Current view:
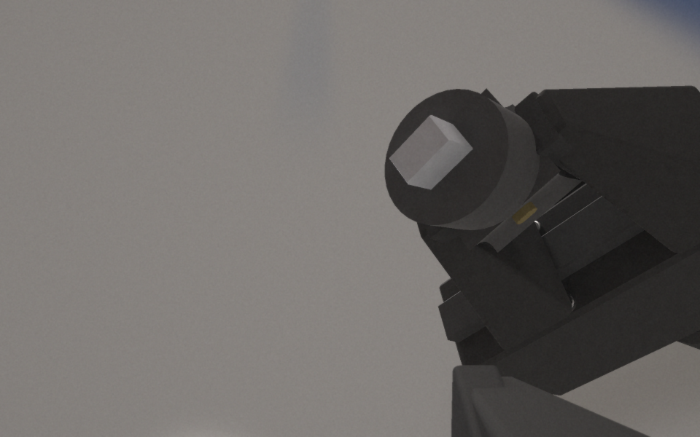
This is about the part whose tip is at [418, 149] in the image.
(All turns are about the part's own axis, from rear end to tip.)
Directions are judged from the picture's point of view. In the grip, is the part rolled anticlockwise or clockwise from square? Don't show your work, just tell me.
anticlockwise
